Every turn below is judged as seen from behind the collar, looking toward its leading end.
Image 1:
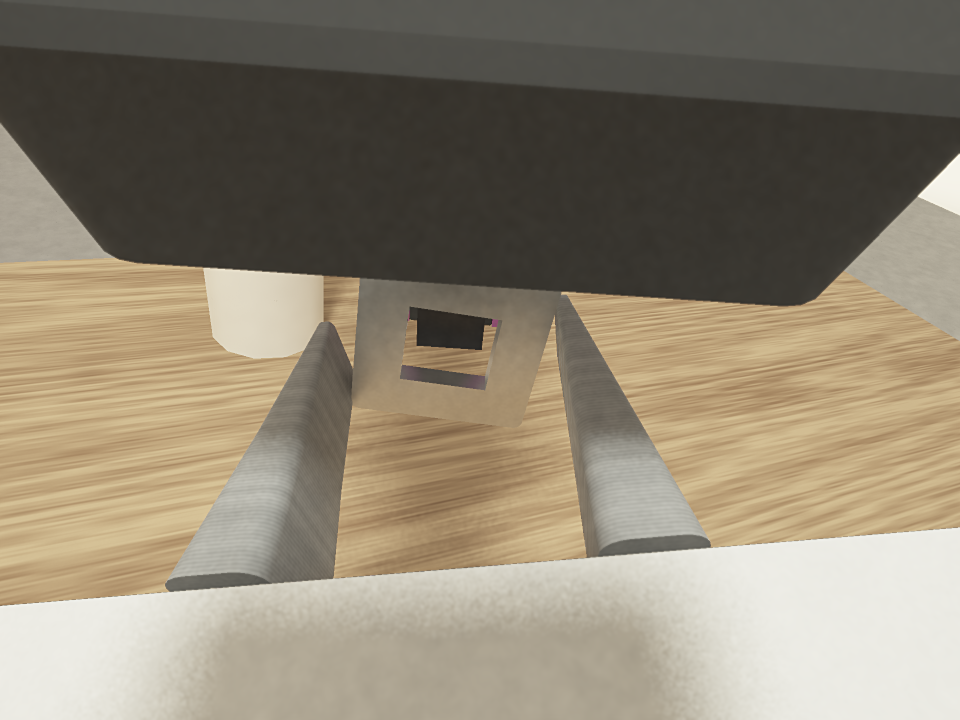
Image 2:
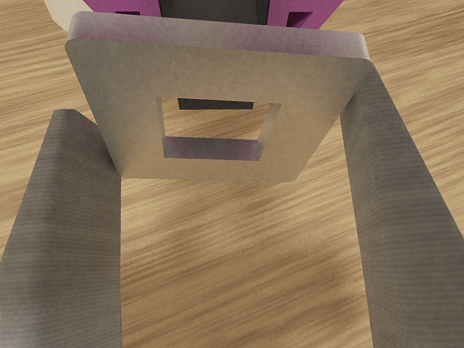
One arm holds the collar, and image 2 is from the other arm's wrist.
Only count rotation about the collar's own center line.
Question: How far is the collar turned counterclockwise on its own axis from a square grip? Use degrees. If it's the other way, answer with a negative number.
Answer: -18
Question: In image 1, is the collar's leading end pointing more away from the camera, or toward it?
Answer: Away
